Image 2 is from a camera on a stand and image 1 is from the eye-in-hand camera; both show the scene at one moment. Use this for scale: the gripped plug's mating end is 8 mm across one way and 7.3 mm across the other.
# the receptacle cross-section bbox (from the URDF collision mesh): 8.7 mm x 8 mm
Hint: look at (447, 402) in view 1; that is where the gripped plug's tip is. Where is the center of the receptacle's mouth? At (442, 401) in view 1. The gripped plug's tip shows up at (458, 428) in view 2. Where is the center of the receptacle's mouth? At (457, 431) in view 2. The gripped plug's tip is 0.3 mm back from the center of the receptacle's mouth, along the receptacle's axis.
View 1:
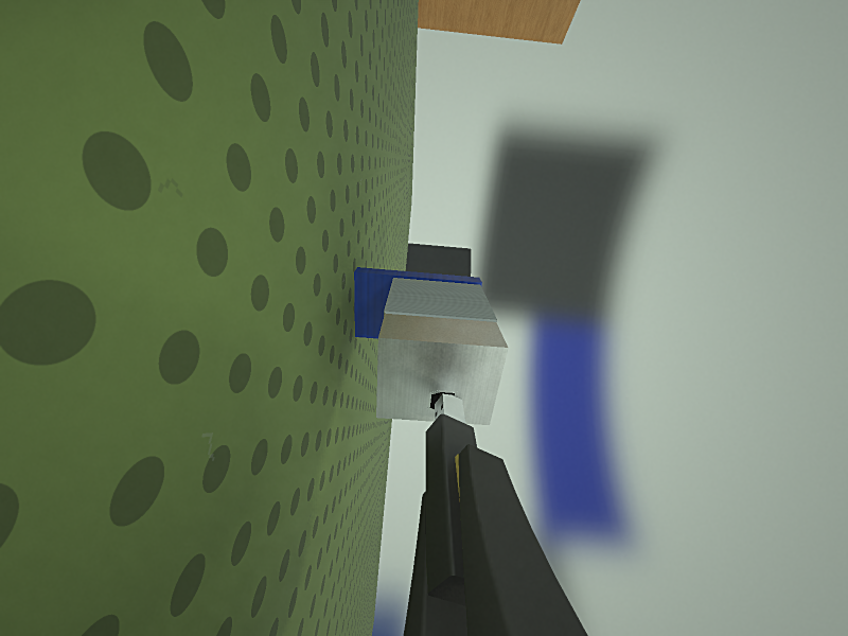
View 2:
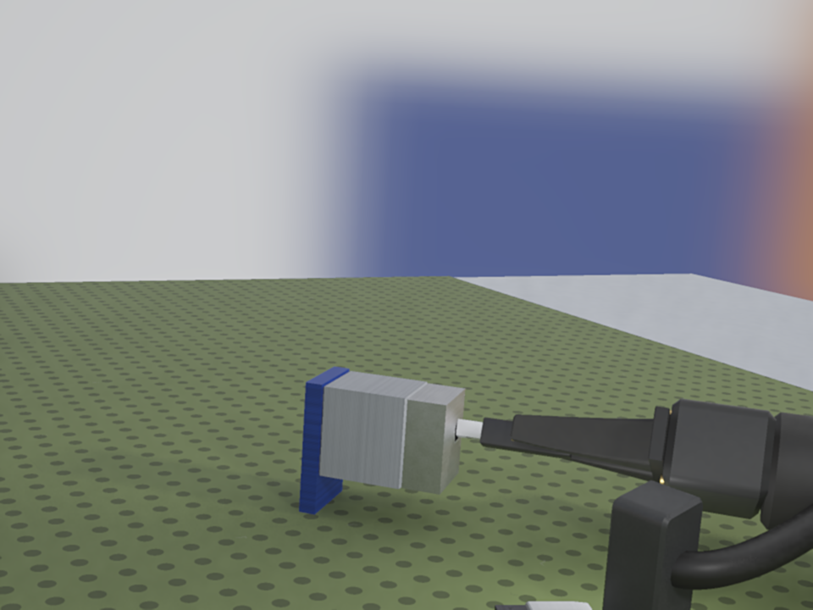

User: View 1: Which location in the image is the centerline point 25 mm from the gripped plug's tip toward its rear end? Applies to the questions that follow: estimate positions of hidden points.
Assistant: (452, 465)
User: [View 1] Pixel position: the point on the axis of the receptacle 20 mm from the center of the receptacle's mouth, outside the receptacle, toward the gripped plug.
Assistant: (445, 448)
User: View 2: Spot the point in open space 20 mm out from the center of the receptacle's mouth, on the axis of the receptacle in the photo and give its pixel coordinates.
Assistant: (498, 438)
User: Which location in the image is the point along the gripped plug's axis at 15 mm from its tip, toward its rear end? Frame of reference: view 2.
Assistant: (489, 432)
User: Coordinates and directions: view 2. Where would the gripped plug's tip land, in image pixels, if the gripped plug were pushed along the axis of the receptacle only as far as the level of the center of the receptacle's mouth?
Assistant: (457, 428)
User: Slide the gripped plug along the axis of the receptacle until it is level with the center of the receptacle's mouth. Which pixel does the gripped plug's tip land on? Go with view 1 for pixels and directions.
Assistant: (447, 402)
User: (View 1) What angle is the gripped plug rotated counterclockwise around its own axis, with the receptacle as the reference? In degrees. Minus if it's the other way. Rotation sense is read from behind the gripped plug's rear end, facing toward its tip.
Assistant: -26
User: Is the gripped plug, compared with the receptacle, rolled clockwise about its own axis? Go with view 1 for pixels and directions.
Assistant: Yes
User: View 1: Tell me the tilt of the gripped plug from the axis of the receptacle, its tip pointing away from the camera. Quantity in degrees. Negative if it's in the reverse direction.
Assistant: -1
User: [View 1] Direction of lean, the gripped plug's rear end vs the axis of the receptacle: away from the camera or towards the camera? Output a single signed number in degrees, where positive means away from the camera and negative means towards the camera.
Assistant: 1
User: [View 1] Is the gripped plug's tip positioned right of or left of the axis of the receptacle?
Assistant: Right
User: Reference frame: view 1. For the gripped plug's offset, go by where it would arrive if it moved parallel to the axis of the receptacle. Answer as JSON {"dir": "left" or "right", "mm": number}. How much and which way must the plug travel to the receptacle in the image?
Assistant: {"dir": "left", "mm": 1.8}
